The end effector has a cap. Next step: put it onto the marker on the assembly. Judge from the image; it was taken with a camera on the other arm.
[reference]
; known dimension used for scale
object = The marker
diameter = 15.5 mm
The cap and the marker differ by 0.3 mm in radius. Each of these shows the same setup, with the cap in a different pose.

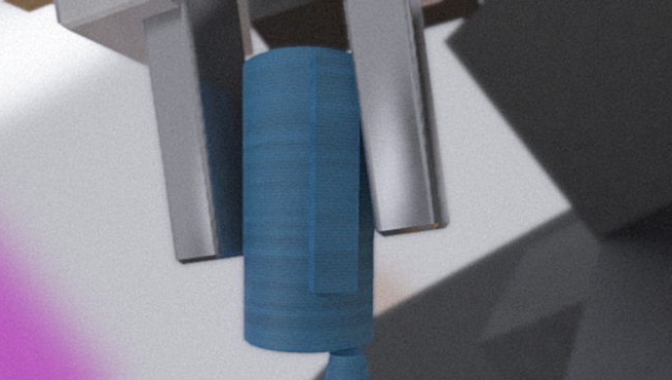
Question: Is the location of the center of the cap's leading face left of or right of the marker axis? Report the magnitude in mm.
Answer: Left, 5.2 mm
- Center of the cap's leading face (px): (308, 336)

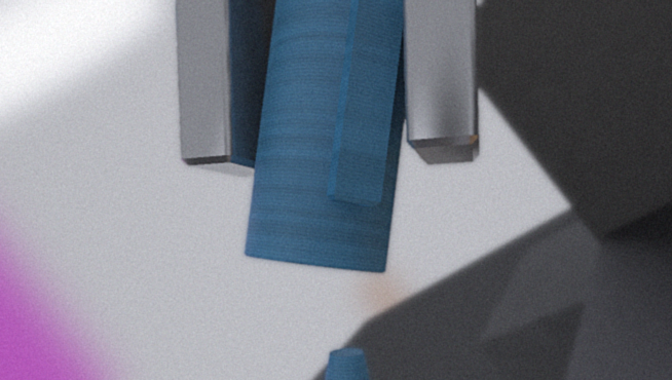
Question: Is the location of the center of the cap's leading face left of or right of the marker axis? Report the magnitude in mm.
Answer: Left, 3.9 mm
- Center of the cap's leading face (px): (315, 264)

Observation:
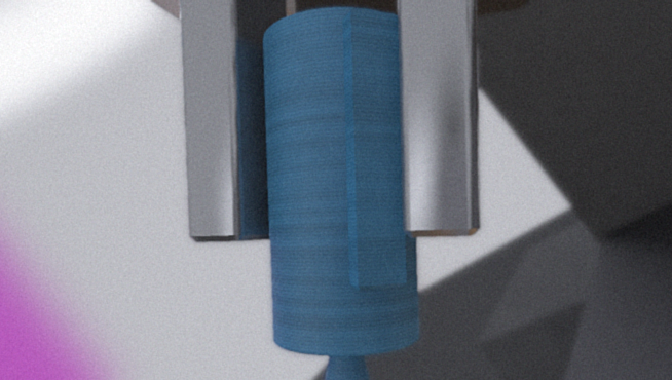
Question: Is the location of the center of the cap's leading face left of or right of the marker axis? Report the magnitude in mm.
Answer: 0.0 mm
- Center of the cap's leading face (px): (346, 338)

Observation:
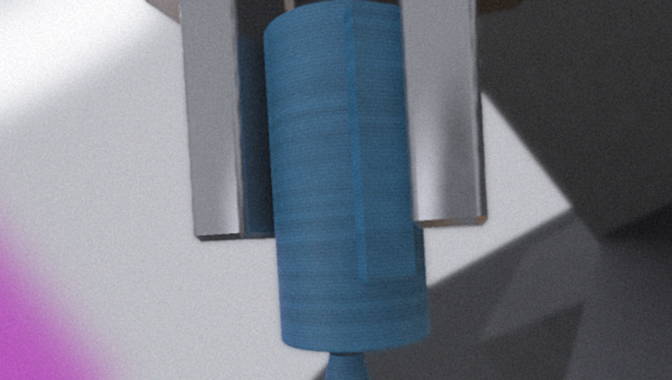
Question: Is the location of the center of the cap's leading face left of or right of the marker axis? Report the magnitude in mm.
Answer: Right, 1.2 mm
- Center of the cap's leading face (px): (355, 335)

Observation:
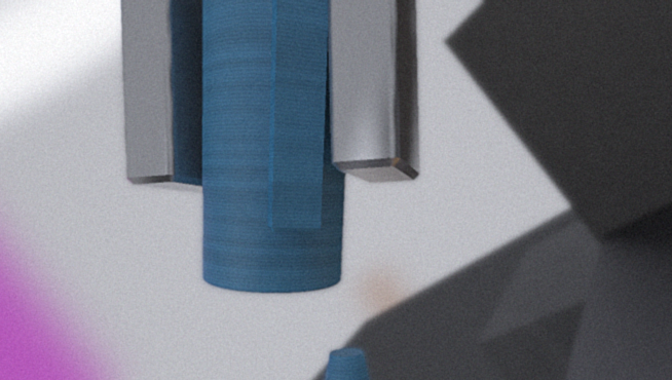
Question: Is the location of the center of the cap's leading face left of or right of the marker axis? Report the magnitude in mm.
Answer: Left, 9.7 mm
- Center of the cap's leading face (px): (273, 278)

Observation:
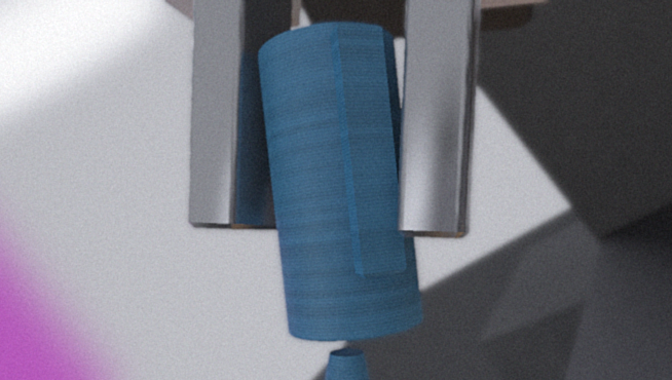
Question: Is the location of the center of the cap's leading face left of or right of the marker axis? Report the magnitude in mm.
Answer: Right, 1.4 mm
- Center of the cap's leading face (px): (355, 325)
